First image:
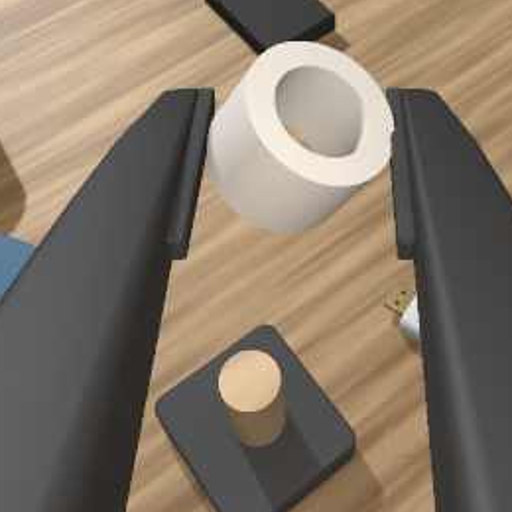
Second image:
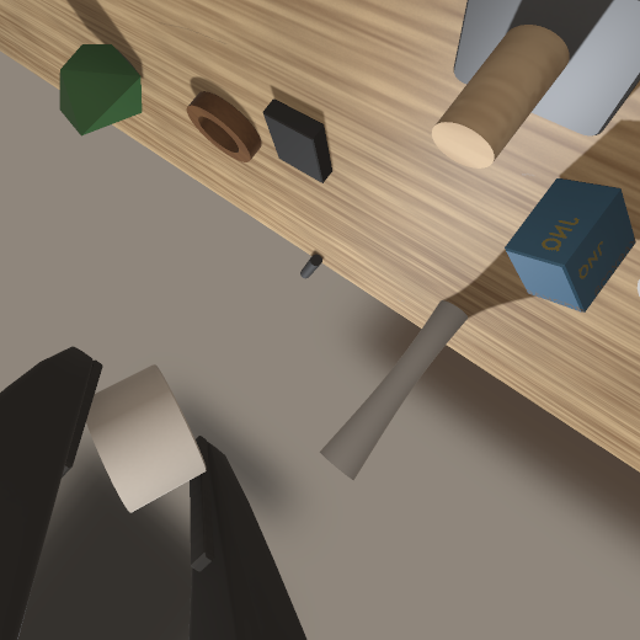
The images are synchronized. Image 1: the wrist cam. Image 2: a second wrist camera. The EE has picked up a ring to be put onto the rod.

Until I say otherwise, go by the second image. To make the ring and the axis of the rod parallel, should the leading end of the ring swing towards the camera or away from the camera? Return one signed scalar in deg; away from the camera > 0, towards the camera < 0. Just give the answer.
-14
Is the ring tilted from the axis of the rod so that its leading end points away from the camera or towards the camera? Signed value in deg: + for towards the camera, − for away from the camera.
-14
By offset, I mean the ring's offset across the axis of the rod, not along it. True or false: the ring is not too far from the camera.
False
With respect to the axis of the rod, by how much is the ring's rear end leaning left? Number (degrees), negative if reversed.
24
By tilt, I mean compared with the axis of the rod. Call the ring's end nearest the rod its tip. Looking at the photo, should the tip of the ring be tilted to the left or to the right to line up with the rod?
To the left.
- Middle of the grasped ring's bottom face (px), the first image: (275, 162)
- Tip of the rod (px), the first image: (249, 380)
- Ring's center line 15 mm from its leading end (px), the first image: (317, 116)
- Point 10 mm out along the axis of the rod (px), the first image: (246, 364)
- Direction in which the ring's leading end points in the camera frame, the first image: [-0.46, 0.51, 0.73]
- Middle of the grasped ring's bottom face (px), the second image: (180, 416)
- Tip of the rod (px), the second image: (461, 145)
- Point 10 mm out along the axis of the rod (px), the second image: (434, 181)
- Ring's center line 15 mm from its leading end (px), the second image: (114, 450)
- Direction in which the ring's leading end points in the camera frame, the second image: [0.88, -0.42, 0.22]
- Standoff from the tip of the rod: 82 mm
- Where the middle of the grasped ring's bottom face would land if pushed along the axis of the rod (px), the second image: (413, 117)
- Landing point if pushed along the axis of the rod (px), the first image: (295, 355)
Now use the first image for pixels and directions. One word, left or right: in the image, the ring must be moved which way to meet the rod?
left
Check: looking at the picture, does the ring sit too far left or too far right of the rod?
Too far right
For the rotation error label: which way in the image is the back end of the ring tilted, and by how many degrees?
Right, 26°
